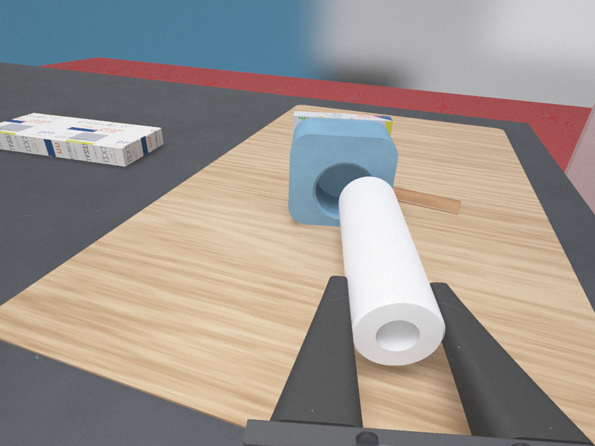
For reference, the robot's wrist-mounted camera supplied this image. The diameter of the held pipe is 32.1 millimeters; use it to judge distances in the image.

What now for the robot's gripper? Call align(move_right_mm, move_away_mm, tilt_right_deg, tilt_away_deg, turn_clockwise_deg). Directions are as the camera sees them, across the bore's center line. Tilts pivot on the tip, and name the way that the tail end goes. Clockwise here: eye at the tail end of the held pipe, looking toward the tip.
align(-11.9, -4.4, 0, 0, 0)
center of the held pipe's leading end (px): (367, 202)
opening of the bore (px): (344, 192)
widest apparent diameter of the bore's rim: 57 px
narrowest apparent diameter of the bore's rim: 51 px
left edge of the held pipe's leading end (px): (339, 207)
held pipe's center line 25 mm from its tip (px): (372, 225)
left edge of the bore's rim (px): (316, 197)
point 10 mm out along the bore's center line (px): (344, 200)
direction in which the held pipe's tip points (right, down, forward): [0.05, -0.51, 0.86]
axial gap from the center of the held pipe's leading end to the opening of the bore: 9.9 mm
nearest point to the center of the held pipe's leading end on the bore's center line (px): (344, 200)
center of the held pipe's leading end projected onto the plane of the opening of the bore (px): (365, 195)
